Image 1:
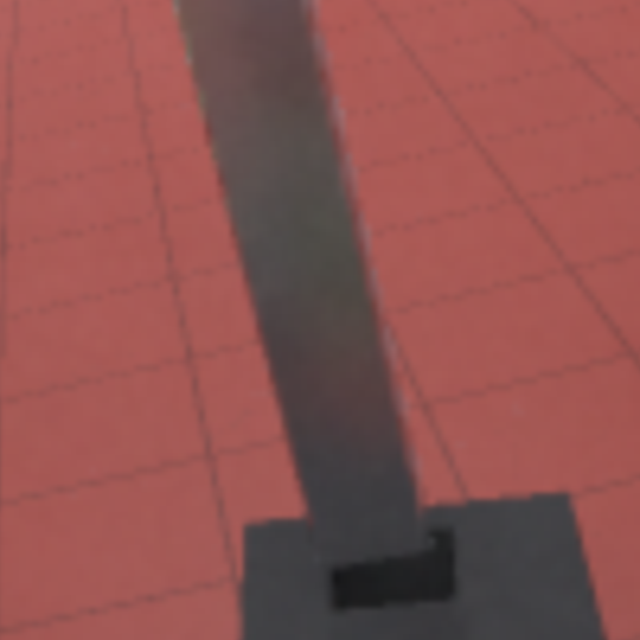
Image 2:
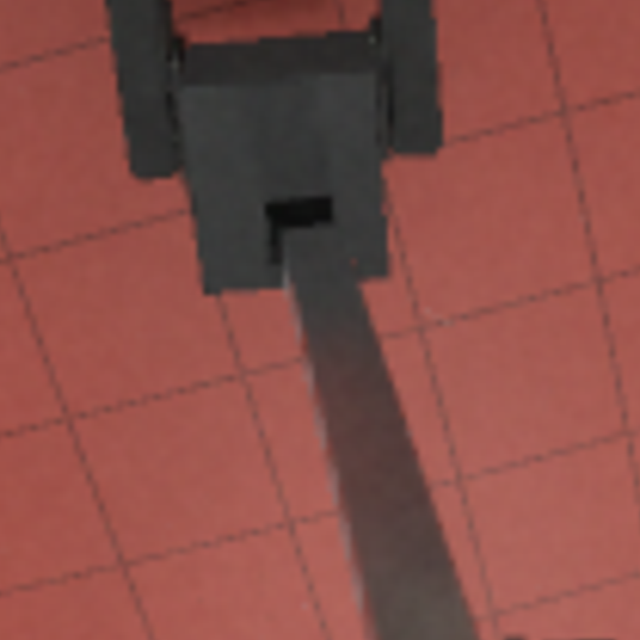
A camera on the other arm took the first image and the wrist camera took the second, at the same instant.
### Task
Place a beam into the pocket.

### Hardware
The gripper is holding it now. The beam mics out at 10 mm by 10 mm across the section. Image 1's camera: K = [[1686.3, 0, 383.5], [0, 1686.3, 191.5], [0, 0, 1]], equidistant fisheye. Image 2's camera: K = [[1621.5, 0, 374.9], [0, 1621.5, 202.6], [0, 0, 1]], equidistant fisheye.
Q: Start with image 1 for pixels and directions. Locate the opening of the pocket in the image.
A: [394, 566]

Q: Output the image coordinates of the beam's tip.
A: [372, 527]

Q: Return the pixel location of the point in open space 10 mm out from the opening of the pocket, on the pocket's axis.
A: [384, 471]

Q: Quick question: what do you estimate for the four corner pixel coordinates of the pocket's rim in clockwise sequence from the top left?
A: [332, 538], [449, 527], [459, 596], [334, 607]

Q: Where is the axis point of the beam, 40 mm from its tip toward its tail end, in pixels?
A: [274, 118]

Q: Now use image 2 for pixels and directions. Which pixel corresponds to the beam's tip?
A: [313, 256]

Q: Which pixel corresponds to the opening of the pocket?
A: [301, 231]

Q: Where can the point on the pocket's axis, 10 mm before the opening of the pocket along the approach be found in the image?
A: [300, 256]

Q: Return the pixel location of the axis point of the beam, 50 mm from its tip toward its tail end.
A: [351, 396]

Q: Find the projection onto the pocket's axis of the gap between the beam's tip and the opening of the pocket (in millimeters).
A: 2.0 mm

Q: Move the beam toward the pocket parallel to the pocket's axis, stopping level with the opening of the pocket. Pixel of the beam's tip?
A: [313, 251]

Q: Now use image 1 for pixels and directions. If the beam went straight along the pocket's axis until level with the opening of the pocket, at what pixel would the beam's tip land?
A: [375, 545]

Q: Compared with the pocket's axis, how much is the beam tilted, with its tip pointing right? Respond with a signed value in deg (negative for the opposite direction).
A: 6

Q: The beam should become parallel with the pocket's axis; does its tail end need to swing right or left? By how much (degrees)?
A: Right, 6°

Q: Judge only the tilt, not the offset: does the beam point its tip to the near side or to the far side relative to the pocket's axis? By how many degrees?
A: Far side, 1°

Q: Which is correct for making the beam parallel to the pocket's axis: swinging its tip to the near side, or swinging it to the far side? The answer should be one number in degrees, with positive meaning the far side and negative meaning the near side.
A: -1

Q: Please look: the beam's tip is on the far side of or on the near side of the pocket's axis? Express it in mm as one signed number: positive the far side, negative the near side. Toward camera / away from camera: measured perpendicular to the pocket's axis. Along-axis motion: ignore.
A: 3.6

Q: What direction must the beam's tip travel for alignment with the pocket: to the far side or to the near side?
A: Near side
